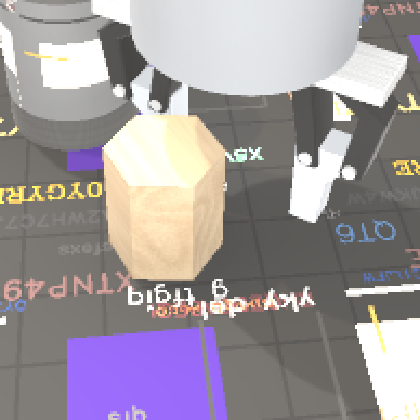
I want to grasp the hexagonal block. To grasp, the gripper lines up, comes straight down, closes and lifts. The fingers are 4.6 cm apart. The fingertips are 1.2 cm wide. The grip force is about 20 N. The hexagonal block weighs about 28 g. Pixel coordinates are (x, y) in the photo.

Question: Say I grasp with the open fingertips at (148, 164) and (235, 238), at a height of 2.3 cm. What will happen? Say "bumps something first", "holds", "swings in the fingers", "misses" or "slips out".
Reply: bumps something first
